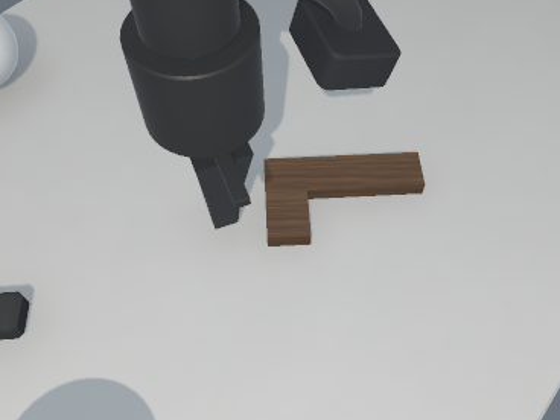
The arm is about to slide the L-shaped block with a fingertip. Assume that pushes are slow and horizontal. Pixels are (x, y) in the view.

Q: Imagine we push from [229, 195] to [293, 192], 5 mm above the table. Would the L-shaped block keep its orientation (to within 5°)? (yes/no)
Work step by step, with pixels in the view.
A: In the view, it goes mostly right.
The center of mass is at [329, 186].
The push's line passes through the center of mass.
Pushing right, through the center of mass, slides it with almost no turn.
Answer: yes
